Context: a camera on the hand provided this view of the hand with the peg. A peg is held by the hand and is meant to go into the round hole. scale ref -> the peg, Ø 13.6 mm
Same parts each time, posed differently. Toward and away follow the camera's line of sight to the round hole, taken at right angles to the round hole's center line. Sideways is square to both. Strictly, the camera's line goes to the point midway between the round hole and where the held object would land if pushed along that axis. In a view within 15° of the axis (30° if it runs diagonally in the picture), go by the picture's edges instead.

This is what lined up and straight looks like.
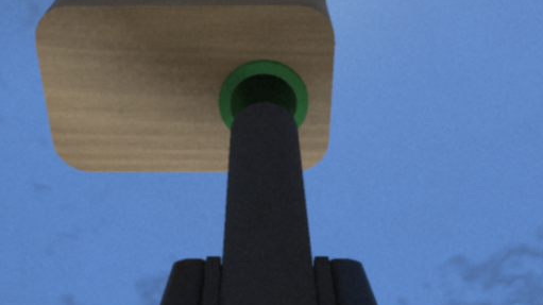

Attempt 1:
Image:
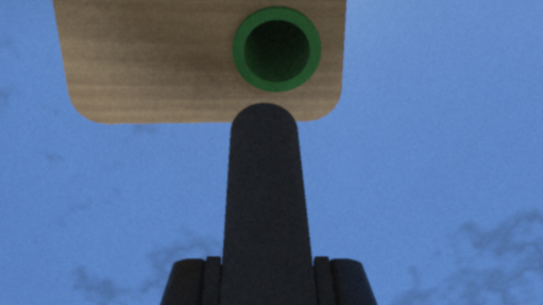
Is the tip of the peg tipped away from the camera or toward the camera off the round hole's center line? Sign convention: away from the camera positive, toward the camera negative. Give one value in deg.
0
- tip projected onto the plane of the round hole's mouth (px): [263, 90]

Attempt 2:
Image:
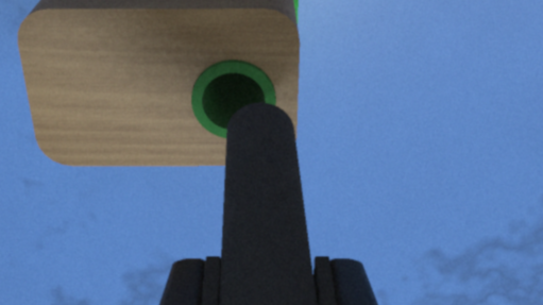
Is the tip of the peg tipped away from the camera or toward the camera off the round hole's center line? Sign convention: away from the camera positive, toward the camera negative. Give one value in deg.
0
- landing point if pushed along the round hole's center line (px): [259, 88]

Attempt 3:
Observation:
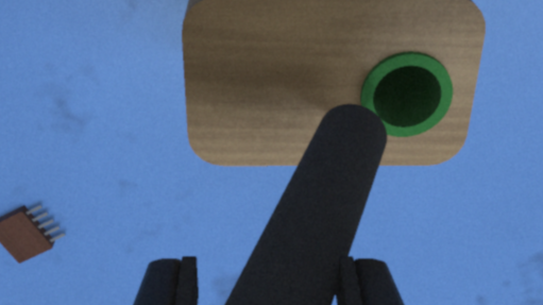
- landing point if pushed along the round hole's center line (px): [346, 103]

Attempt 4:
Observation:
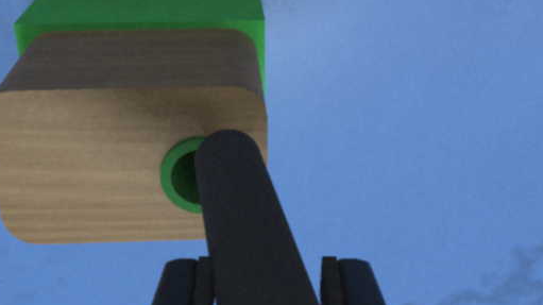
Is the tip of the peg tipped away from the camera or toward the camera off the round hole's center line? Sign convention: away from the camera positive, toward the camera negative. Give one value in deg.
5
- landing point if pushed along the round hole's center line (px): [226, 133]

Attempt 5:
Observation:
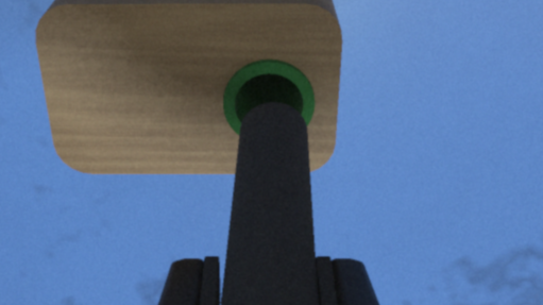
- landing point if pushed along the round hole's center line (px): [272, 110]

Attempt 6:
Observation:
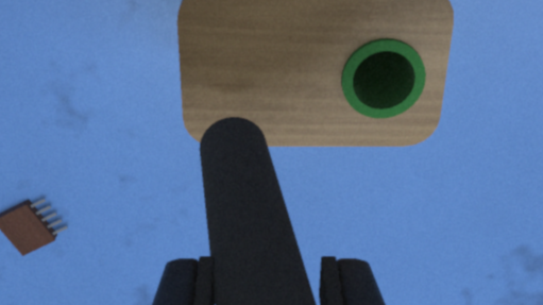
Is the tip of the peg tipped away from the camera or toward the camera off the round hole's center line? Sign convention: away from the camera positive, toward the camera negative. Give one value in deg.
1
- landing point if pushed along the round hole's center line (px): [235, 95]

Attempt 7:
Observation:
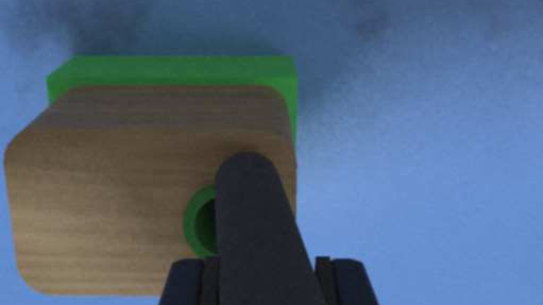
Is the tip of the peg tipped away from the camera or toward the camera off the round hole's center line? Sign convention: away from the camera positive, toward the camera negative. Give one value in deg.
4
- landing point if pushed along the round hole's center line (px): [247, 178]
